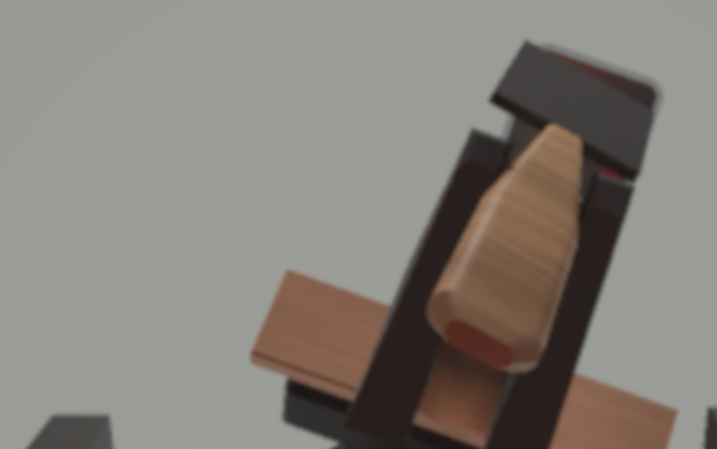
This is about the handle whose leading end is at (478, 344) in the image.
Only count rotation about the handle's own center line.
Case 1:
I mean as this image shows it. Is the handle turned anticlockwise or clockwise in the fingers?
clockwise
